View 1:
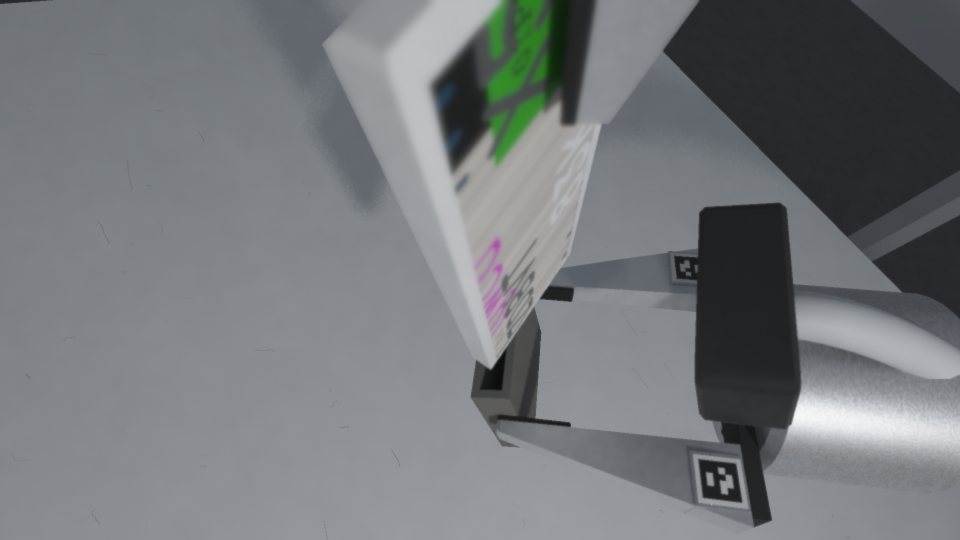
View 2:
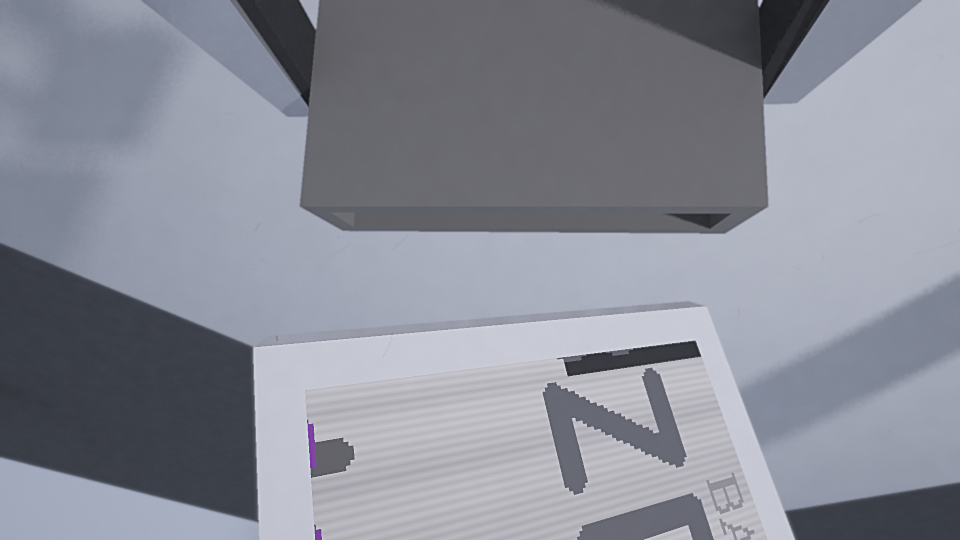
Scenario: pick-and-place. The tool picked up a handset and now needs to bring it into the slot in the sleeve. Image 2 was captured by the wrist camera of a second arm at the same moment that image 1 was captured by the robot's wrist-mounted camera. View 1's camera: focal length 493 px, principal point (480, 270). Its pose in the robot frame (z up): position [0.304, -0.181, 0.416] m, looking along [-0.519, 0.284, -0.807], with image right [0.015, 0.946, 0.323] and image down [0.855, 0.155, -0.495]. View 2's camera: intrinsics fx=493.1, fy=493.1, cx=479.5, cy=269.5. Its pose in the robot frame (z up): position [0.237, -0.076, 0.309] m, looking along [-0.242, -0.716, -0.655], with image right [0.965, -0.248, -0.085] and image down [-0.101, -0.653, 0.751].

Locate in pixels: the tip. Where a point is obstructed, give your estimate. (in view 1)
(522, 305)

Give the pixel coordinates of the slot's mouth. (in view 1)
(498, 326)

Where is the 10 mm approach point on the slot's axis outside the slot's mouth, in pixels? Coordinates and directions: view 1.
(492, 312)

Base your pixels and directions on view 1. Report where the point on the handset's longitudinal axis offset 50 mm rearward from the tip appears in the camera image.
(523, 246)

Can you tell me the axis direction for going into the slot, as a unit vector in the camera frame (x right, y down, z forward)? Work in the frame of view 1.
[0.23, 0.59, 0.78]

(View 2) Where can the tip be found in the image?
(508, 322)

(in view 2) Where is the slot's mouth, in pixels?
(521, 220)

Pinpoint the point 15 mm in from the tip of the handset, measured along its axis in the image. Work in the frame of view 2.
(542, 473)

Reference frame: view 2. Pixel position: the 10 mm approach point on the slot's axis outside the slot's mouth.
(519, 296)

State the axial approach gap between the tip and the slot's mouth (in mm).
13.9 mm

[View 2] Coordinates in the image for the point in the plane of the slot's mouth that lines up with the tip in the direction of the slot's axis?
(512, 195)

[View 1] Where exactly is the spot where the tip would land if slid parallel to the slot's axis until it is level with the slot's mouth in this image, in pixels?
(529, 325)

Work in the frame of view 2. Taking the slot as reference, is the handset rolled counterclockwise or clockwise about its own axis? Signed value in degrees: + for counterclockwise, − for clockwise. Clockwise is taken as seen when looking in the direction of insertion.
-30

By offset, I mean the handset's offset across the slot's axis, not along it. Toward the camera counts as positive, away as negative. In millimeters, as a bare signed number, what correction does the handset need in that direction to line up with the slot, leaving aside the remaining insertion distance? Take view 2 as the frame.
-11.3

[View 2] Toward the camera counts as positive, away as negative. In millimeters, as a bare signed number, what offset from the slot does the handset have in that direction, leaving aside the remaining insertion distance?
11.3

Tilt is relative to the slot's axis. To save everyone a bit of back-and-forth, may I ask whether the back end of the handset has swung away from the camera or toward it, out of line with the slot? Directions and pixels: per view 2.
Toward

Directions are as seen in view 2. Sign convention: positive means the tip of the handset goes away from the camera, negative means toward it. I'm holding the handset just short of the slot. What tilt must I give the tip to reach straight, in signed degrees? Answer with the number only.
-12

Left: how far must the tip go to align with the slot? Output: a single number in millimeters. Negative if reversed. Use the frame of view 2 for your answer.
-1.2

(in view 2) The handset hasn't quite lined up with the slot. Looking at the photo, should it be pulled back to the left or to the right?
It should be pulled back to the right.

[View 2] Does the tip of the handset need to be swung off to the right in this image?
Yes.

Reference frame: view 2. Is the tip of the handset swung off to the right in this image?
No.

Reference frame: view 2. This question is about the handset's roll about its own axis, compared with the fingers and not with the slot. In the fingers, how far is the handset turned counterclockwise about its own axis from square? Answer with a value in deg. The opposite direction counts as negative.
-30

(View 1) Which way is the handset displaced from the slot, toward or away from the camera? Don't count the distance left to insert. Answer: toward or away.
toward

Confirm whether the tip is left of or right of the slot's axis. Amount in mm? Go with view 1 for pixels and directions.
right, 10.7 mm

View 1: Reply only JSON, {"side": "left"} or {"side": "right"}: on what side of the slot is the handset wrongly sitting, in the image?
{"side": "right"}
